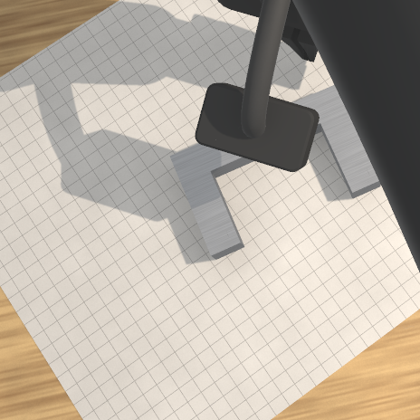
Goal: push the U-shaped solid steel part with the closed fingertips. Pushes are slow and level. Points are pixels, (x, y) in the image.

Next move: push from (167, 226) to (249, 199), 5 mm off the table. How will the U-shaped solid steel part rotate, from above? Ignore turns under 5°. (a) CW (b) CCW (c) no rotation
b
